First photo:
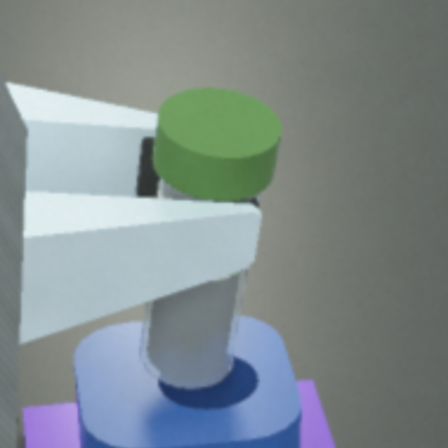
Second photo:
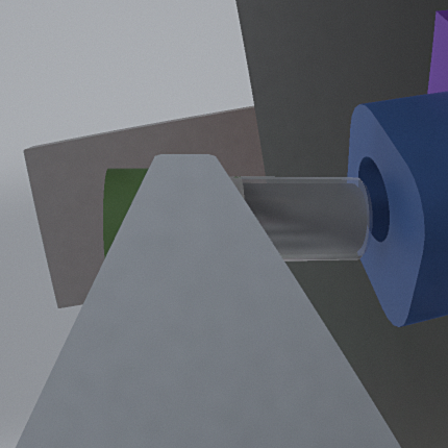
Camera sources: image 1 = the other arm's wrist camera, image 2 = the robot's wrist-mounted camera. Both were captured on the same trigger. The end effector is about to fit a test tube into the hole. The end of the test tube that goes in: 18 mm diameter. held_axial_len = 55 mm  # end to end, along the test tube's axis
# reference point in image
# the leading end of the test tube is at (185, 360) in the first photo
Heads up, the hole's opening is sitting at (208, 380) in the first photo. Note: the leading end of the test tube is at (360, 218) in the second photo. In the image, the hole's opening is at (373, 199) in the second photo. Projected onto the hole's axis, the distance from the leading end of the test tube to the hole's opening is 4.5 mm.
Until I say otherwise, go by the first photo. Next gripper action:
Swing the test tube's rear end 8 deg left and 7 deg to the far side, pivoting on its leading end. Move the test tube 4.3 mm right. Then push it straight in.
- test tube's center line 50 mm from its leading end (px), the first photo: (216, 144)
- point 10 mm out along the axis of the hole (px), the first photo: (207, 336)
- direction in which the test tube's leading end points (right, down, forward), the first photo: [-0.13, 0.77, 0.63]
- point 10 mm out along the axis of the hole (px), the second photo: (331, 207)
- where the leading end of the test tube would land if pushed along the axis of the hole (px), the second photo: (379, 214)
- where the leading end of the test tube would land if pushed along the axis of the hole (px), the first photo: (186, 379)
